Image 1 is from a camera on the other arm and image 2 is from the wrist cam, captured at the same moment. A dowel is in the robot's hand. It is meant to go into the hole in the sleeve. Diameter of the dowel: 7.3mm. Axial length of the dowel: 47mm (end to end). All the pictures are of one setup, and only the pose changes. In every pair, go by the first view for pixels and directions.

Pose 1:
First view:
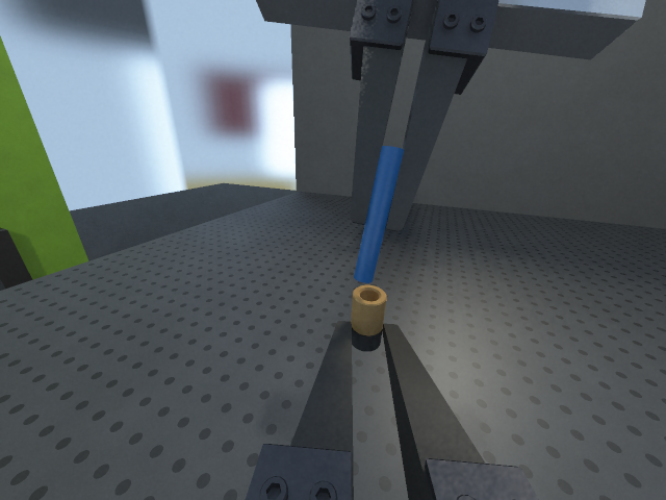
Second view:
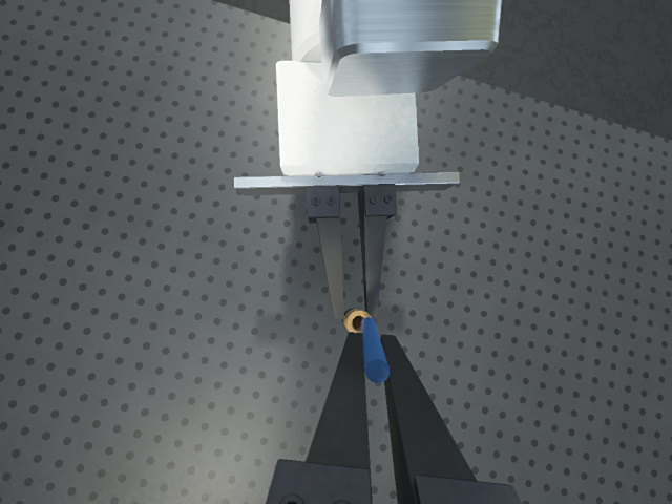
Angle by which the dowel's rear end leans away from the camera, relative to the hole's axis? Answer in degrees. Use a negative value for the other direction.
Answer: 12
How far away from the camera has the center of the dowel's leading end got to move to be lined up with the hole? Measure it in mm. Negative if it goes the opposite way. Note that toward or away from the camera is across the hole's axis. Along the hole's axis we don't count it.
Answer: 0
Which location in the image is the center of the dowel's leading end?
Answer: [363, 278]
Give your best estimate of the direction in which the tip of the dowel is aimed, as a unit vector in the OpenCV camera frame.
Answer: [-0.18, 0.95, 0.28]

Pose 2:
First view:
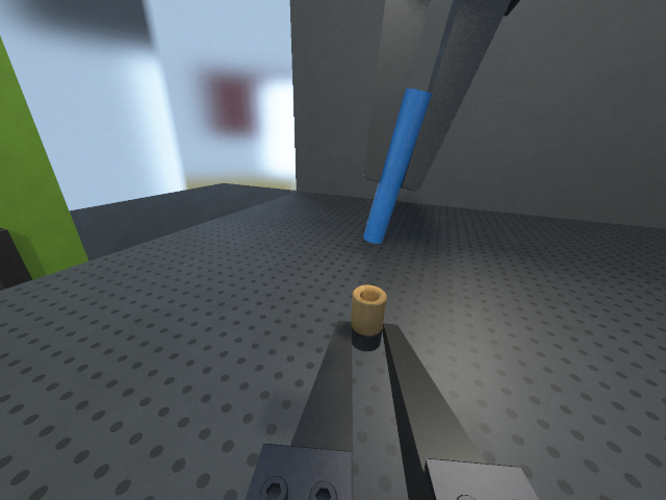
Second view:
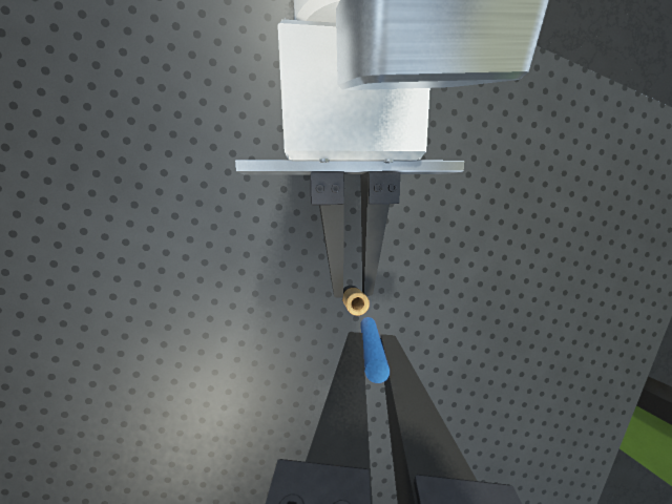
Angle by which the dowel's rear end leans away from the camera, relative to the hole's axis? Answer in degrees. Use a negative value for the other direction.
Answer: -1
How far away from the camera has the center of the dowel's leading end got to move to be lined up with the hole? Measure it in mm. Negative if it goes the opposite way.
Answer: -5
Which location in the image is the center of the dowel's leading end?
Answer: [372, 238]
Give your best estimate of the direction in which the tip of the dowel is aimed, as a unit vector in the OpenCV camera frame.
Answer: [-0.20, 0.85, 0.49]
